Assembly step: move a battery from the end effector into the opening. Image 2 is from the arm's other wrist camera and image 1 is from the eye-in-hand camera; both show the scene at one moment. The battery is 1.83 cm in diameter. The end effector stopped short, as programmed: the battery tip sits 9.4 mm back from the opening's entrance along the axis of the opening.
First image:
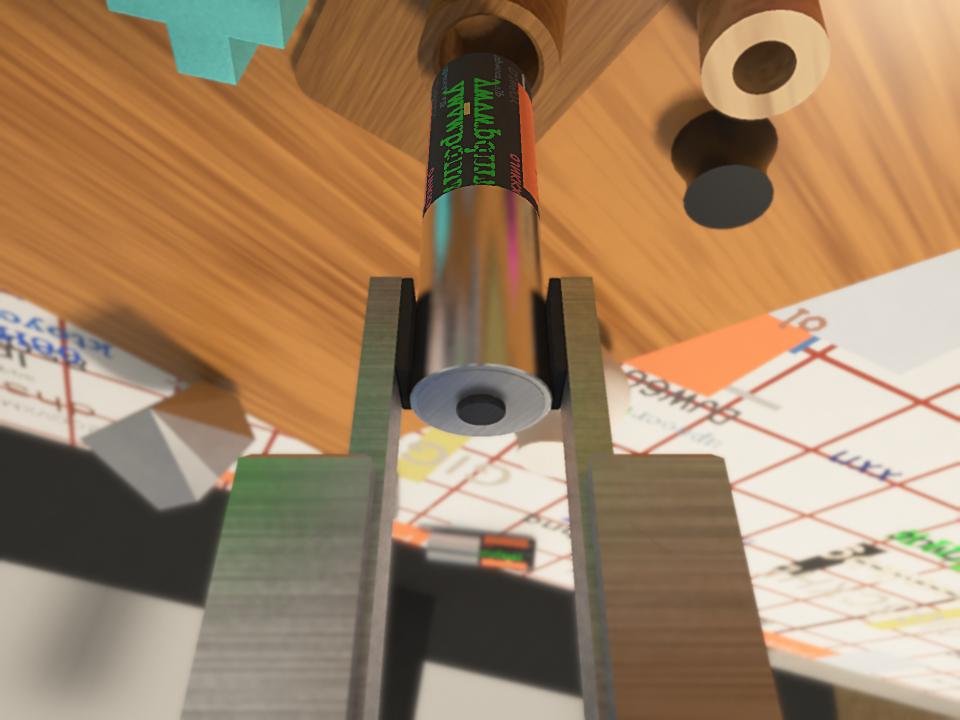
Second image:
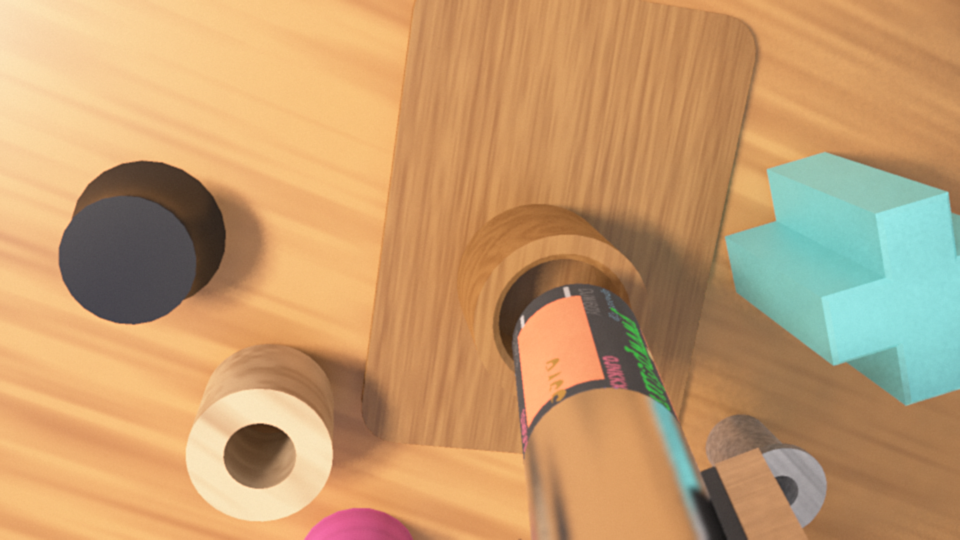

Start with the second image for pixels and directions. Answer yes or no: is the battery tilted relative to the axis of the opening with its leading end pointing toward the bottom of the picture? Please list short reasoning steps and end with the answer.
Leading end at (576, 342)
30 mm back along its center line: (602, 446)
If it were straight, that would be at (634, 429)
The difference has a component of 16.0 px toward the bottom of the picture
At about 8.09 px/mm, that's 16.0 / 8.09 = 2.0 mm
Its tail end leans asin(2.0 / 30) = 4° that way, so its leading end points toward the top of the picture
Answer: No

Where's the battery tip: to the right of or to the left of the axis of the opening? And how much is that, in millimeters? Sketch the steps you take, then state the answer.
Leading end at (576, 342), opening at (562, 322)
Gap along the axis ≈ 9.4 mm
Pushed straight in, it lands at (562, 322)
Its miss has a component of 0.0 px to the left
Scale that way ≈ 6.5 px/mm
Offset = 0.0 / 6.5 = 0.0 mm
Answer: 0.0 mm

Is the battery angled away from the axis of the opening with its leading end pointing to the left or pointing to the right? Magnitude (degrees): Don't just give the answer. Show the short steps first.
Leading end at (576, 342)
30 mm back along its center line: (602, 446)
If it were straight, that would be at (634, 429)
The difference has a component of 31.2 px to the left
At about 8.56 px/mm, that's 31.2 / 8.56 = 3.6 mm
Its tail end leans asin(3.6 / 30) = 7° that way, so its leading end points to the right
Answer: 7° right
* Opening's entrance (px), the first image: (487, 67)
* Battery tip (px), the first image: (481, 97)
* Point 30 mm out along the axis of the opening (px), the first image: (463, 173)
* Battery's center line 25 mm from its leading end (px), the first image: (481, 191)
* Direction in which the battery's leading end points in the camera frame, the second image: [0.00, -0.32, 0.95]
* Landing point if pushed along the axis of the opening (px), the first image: (487, 67)

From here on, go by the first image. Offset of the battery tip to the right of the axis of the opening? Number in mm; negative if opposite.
0.0
